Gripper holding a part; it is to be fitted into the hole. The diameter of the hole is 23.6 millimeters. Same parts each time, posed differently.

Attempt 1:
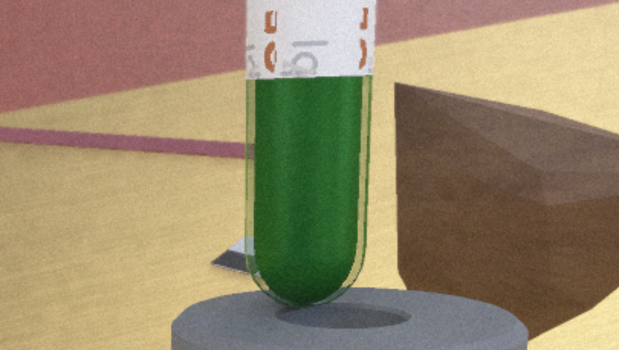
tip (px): [303, 306]

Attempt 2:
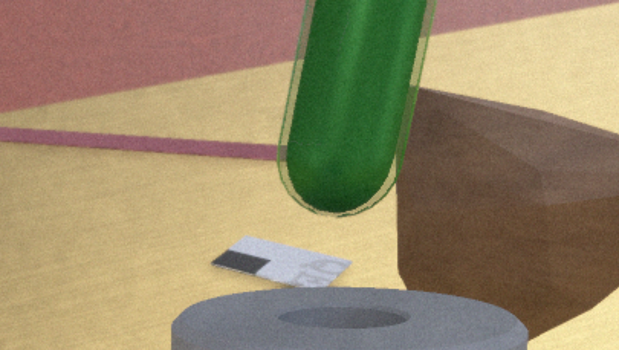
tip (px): [326, 215]

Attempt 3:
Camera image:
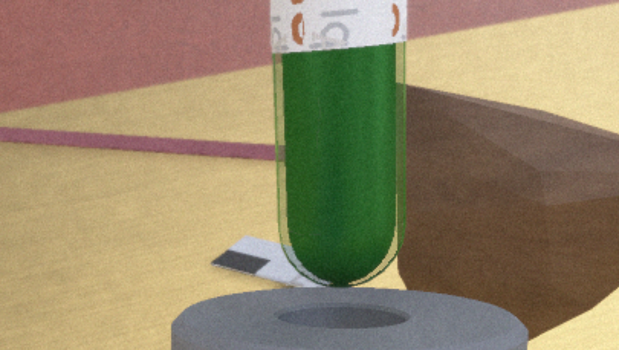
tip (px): [342, 285]

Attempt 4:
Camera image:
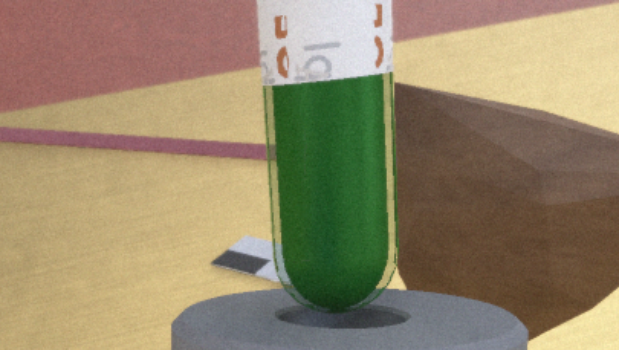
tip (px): [337, 311]

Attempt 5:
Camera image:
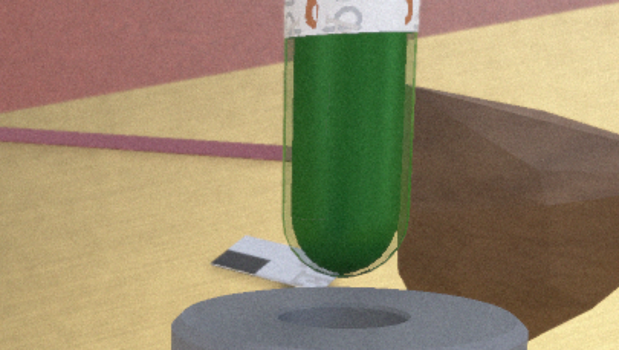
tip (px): [342, 275]

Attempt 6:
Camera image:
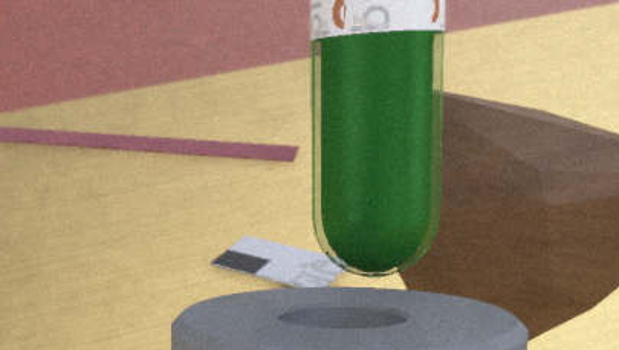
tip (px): [374, 275]

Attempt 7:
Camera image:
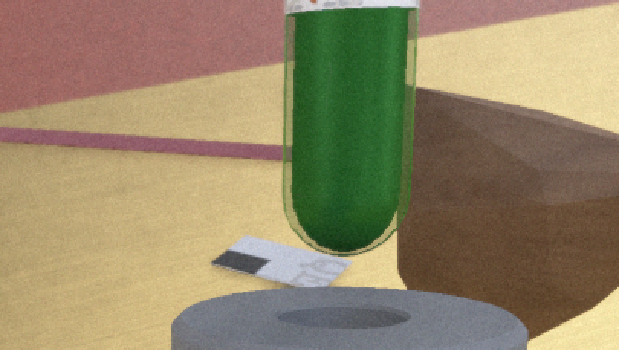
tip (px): [343, 254]

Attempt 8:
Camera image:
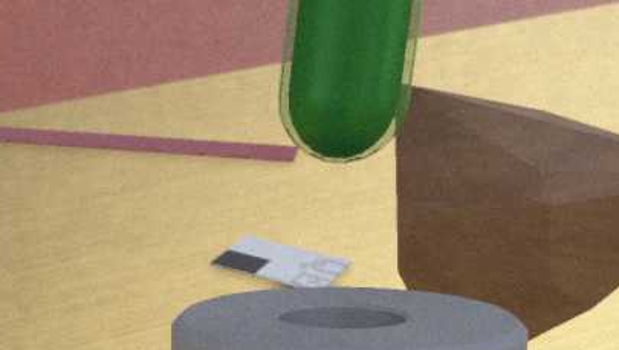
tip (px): [334, 162]
